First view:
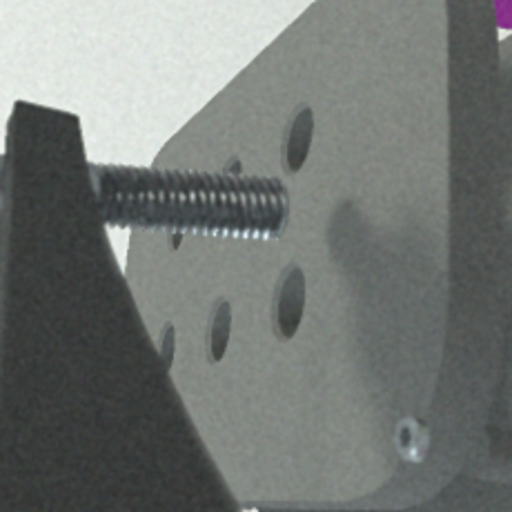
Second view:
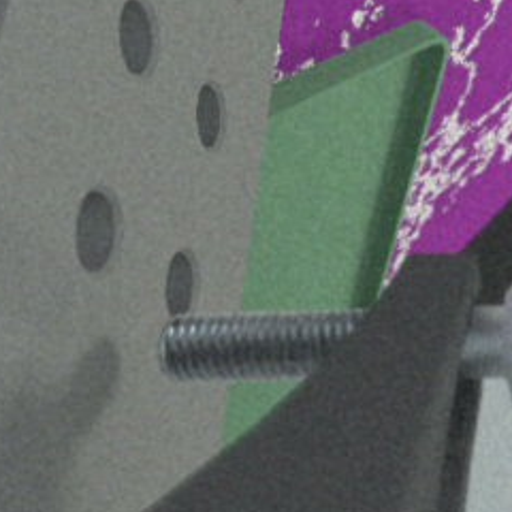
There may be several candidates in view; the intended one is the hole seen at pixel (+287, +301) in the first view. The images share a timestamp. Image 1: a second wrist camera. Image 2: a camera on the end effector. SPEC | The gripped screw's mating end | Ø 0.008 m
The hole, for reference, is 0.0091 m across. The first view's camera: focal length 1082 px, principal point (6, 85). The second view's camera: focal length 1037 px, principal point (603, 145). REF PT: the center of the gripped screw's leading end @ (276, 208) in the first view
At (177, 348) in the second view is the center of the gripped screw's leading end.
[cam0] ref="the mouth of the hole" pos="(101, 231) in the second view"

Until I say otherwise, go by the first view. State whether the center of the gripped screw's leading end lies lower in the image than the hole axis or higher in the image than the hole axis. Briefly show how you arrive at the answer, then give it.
Tip at (276, 208), hole at (287, 301)
Gap along the axis ≈ 7.1 mm
Pushed straight in, it lands at (330, 220)
Its miss has a component of 88.7 px toward the top of the picture
Scale that way ≈ 7.93 px/mm
Offset = 88.7 / 7.93 = 11.2 mm
Final answer: higher
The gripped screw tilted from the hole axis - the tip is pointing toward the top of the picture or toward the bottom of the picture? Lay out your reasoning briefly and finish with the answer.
Tip at (276, 208)
20 mm back along its center line: (119, 196)
If it were straight, that would be at (120, 175)
The difference has a component of 20.6 px toward the bottom of the picture
At about 8.35 px/mm, that's 20.6 / 8.35 = 2.5 mm
Its back end leans asin(2.5 / 20) = 7° that way, so its tip points toward the top of the picture
Final answer: up
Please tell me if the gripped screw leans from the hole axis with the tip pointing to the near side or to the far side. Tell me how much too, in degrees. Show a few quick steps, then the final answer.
Tip at (276, 208)
20 mm back along its center line: (119, 196)
If it were straight, that would be at (120, 175)
The difference has a component of 2.1 px to the near side
At about 2.0 px/mm, that's 2.1 / 2.0 = 1.0 mm
Its back end leans asin(1.0 / 20) = 3° that way, so its tip points to the far side
Final answer: far side, 3°
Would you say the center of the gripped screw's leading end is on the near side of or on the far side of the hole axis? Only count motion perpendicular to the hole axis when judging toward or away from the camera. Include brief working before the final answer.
The first view: tip at (276, 208), hole at (287, 301)
The second view: tip at (177, 348), hole at (101, 231)
Let g be the gap along the axis, d the offset away from the first view's camera, and s the offset downward in the first view
s ≈ -11.2 mm
In the first view it looks 3.0 mm out along the axis: 0.92 g + 0.39 d + 0.02 s = 3.0
In the second view it looks 13.4 mm across the axis (down is positive): -0.81 d - 0.58 s = 13.4
Solving: g = 7.1 mm, d = -8.5 mm
Final answer: near side
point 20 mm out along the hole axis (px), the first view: (140, 272)
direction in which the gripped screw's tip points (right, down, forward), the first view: [0.98, 0.09, 0.18]
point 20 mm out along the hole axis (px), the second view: (277, 230)
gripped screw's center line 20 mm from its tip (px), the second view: (341, 344)
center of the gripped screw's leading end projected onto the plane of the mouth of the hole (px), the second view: (116, 348)
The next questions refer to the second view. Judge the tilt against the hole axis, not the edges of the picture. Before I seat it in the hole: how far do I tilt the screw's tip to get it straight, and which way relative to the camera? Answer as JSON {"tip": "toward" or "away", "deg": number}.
{"tip": "toward", "deg": 8}
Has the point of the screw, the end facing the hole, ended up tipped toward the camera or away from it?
Away from it
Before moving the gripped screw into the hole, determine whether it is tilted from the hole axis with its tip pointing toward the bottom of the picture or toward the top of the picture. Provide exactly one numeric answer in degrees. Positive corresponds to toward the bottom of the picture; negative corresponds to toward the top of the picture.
1
